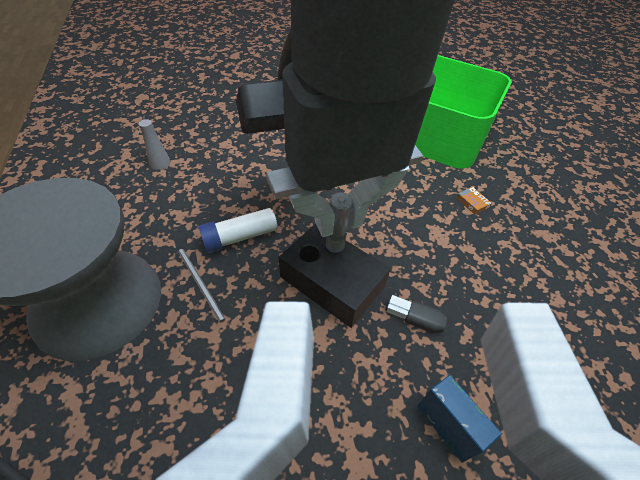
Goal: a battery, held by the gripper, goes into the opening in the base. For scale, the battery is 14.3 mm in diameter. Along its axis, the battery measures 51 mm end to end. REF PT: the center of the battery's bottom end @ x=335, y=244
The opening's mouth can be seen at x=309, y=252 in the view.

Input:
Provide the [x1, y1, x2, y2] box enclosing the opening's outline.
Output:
[299, 244, 319, 261]
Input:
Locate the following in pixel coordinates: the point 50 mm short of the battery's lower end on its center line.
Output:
x=341, y=200
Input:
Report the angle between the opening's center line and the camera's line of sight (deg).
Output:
37 degrees
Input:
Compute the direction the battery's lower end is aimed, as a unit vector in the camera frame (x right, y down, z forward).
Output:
[-0.04, 0.57, 0.82]
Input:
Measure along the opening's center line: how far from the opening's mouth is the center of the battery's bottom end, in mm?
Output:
4.9 mm
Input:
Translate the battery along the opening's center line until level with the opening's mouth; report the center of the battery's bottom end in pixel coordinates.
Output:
x=334, y=248
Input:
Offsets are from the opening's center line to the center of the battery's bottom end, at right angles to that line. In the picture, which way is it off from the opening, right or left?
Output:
right
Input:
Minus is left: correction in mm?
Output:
-18.7 mm
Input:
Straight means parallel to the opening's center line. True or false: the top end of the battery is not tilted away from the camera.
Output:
True
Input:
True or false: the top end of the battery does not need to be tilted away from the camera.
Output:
False
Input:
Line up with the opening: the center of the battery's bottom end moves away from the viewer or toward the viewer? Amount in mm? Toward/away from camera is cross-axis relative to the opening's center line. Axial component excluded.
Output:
Toward, 5.4 mm
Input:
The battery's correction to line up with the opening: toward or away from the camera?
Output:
Toward
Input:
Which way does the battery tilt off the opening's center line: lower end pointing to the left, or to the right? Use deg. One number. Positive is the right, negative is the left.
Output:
-1
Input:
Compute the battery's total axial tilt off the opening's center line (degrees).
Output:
4 degrees
